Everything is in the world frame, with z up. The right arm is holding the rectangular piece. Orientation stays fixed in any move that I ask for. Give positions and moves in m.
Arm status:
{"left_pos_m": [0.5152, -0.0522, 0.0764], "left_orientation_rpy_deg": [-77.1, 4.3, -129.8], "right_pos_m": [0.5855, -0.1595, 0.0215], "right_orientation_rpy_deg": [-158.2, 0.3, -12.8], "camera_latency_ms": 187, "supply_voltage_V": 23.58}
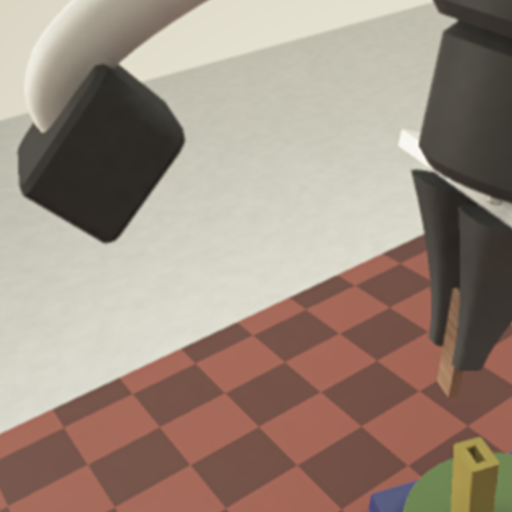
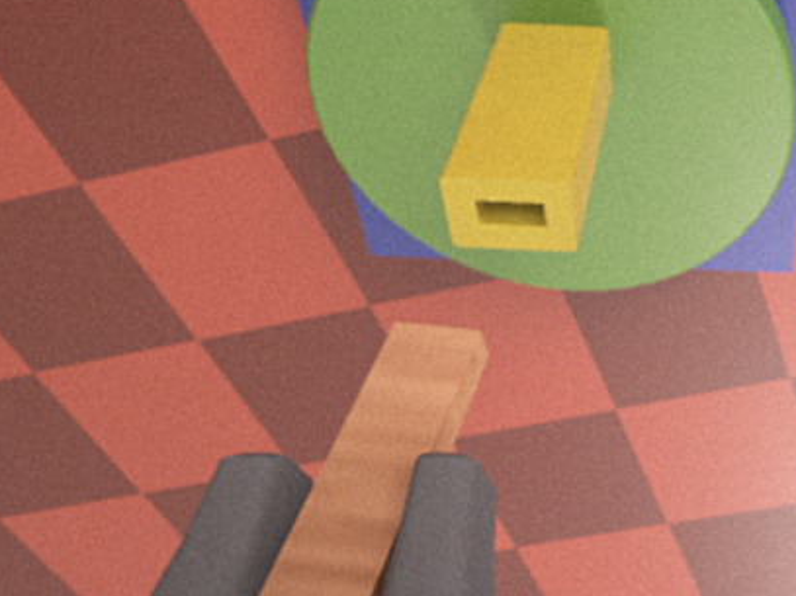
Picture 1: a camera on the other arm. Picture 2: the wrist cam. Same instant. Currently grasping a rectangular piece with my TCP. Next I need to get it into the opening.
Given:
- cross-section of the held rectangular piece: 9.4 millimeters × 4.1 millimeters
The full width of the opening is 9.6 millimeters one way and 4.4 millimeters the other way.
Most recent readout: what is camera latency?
187 ms
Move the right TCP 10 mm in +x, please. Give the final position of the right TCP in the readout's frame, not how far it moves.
[0.5955, -0.1595, 0.0215]
